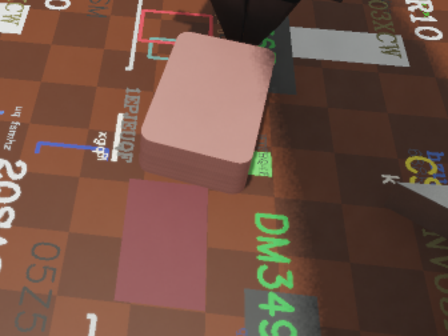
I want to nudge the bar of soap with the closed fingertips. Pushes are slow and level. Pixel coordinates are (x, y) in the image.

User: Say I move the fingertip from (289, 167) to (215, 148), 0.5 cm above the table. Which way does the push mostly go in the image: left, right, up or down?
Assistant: left

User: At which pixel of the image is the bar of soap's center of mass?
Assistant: (209, 107)

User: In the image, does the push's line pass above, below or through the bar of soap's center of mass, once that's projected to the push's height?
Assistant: Below it

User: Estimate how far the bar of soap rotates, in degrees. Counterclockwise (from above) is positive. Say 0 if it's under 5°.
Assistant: -30
